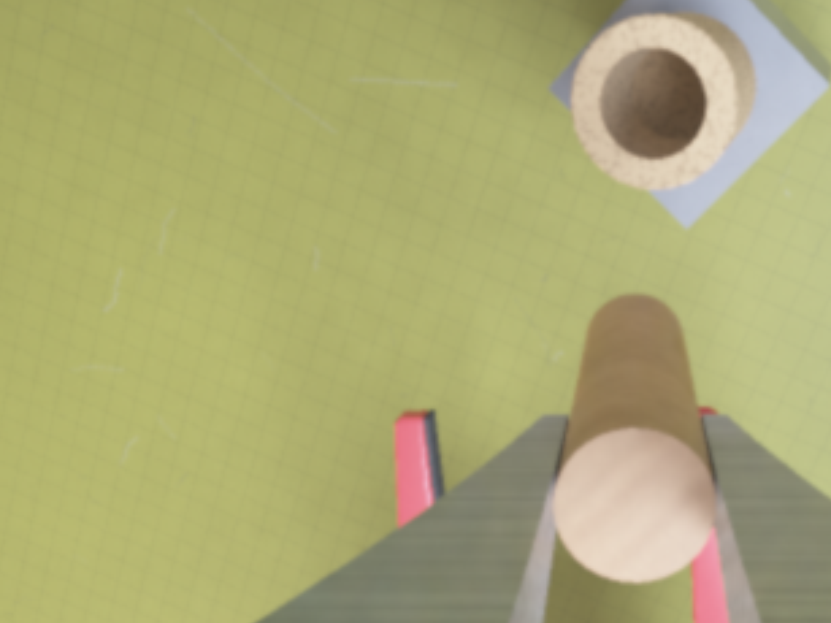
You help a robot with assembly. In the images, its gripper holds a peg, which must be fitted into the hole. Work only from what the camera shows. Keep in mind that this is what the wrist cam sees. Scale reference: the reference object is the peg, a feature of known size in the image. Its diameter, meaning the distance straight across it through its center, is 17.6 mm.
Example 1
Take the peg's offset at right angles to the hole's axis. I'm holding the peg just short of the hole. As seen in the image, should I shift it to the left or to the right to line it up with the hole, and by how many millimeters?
To the right, 2 mm

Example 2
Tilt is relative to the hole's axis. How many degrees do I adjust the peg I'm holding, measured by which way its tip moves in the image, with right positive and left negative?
10°

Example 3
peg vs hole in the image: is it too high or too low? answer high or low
low

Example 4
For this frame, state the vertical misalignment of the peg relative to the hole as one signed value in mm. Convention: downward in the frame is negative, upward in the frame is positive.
-40 mm

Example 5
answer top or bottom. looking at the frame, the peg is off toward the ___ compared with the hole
bottom

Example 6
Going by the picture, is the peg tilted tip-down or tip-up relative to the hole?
tip-down

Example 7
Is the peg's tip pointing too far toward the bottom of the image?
Yes

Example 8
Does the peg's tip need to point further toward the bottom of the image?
No
